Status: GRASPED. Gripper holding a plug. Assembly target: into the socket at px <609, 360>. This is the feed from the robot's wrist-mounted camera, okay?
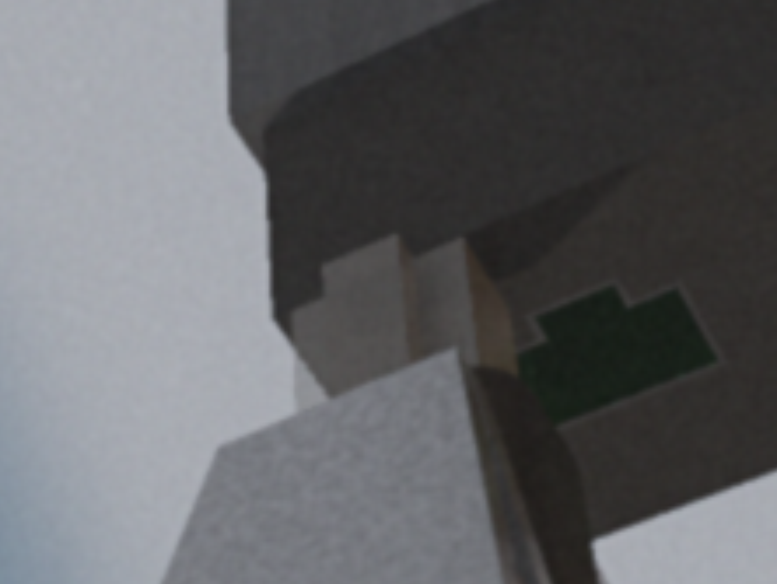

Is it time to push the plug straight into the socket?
Not yet. Shift the plug 12.3 mm to the right and 8.1 mm further from the camera. Then slide it straight in.

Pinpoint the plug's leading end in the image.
[400, 309]

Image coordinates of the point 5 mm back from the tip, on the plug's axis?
[404, 361]

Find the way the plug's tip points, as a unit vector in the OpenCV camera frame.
[0.00, -0.67, 0.74]

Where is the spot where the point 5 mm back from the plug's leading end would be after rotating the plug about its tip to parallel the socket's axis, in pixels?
[405, 362]

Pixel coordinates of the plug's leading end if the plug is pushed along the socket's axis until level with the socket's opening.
[398, 294]
